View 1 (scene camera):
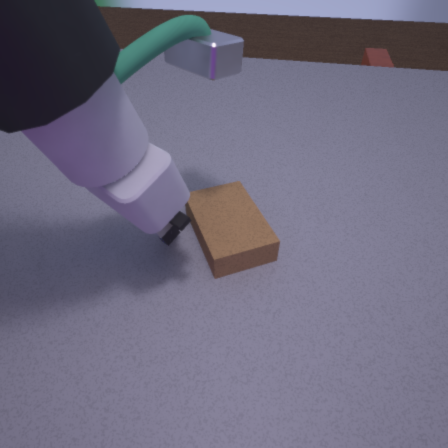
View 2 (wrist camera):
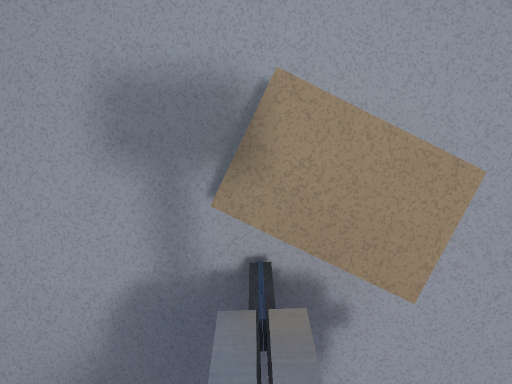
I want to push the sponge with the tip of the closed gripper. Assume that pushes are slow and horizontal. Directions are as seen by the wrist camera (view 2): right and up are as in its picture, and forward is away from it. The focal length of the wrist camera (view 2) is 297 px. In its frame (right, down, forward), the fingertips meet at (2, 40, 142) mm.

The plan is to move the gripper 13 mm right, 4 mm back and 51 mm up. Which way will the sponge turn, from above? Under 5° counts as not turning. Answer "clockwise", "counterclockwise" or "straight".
clockwise

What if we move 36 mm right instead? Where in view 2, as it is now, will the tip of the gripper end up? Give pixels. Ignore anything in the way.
(336, 275)
